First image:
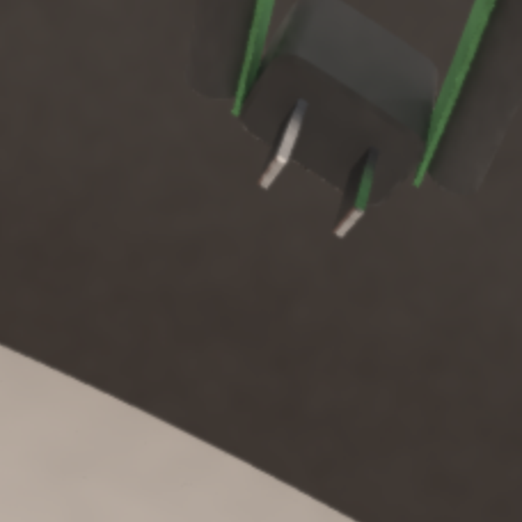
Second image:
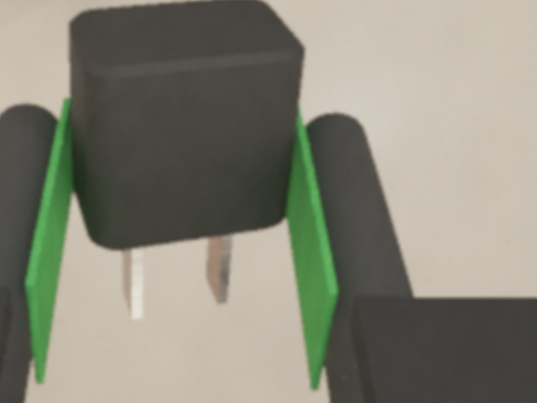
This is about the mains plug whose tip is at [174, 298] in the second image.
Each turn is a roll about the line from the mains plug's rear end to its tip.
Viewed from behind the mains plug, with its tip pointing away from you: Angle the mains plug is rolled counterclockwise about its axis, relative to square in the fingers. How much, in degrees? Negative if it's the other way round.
15
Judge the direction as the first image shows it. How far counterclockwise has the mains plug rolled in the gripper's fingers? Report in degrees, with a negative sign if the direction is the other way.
-15
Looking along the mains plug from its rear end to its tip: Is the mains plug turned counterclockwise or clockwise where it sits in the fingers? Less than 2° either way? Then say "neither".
counterclockwise
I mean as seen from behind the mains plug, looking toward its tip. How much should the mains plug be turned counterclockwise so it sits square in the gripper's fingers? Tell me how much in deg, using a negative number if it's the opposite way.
-15
